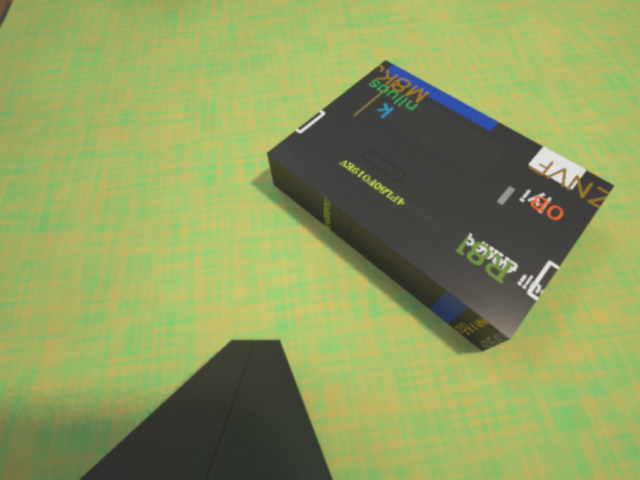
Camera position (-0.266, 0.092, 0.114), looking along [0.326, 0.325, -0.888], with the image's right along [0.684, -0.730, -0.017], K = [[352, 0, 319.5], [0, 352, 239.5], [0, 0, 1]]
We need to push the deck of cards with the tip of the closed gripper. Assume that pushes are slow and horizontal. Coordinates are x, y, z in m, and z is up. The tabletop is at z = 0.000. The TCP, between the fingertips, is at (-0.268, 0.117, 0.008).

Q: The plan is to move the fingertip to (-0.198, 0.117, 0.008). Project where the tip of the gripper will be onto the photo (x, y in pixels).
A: (406, 210)

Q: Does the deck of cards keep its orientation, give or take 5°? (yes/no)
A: yes

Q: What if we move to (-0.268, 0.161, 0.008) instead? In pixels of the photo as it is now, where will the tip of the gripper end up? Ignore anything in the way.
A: (169, 265)

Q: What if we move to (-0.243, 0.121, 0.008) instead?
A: (309, 293)
